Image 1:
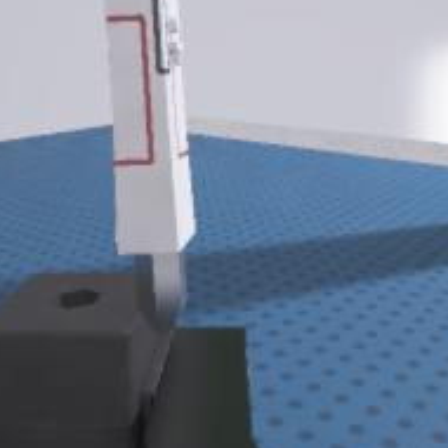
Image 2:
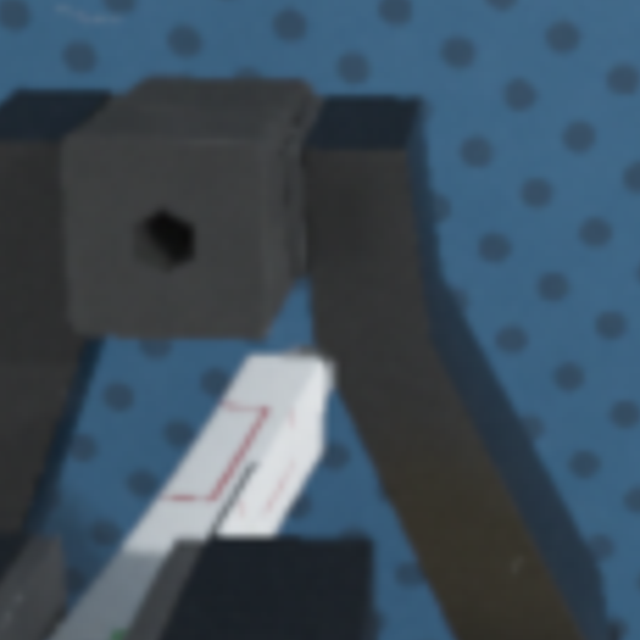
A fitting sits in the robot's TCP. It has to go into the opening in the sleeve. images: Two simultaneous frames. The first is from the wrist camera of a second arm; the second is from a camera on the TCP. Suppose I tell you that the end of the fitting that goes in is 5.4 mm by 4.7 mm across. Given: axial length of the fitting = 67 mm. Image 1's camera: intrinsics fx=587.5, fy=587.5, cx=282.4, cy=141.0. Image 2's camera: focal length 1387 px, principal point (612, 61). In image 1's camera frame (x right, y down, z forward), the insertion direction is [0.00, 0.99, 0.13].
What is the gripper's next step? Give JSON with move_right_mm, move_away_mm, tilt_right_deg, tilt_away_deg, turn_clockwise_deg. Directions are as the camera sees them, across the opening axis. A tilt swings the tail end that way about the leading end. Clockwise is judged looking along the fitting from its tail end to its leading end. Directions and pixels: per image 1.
{"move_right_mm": -9.7, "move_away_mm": 14.2, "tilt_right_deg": 2, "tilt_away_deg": -3, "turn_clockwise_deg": -2}
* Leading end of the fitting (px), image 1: (164, 329)
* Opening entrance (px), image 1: (76, 298)
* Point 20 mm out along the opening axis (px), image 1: (69, 142)
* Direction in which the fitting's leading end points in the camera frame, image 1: [0.04, 0.99, 0.10]
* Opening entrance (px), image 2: (164, 241)
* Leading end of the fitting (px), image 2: (311, 359)
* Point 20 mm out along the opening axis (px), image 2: (87, 332)
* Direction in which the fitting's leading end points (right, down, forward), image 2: [0.03, -0.19, 0.98]
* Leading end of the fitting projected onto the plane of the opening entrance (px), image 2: (314, 354)
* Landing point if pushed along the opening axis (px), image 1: (164, 338)
